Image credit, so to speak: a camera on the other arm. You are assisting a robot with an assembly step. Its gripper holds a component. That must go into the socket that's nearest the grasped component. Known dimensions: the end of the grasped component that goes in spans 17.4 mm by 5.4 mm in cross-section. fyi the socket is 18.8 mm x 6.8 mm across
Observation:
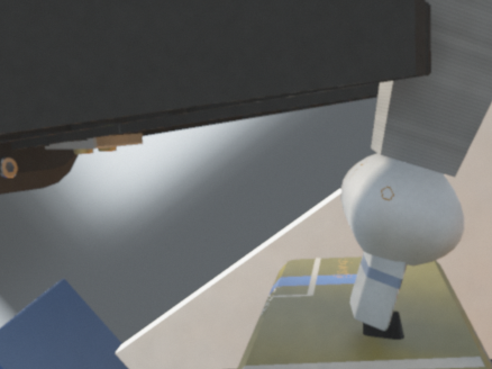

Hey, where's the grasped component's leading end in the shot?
(366,313)

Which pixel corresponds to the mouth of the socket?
(382,324)

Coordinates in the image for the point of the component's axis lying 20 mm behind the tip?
(401,196)

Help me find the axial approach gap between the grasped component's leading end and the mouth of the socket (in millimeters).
3

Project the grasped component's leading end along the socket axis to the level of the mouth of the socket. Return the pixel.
(367,330)

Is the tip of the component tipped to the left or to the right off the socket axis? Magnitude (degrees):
18.2 degrees left

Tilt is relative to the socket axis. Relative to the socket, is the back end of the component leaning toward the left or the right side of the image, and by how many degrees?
Toward the right side, 18.2 degrees

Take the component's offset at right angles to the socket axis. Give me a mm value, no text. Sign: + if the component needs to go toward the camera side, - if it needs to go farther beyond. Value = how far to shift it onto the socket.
-3

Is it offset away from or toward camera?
Toward

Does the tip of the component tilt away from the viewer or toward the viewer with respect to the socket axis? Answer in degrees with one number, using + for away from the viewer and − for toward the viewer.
-1.0

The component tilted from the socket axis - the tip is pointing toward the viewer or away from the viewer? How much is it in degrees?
1.0 degrees toward

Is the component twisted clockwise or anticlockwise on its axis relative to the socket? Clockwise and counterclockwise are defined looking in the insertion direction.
anticlockwise
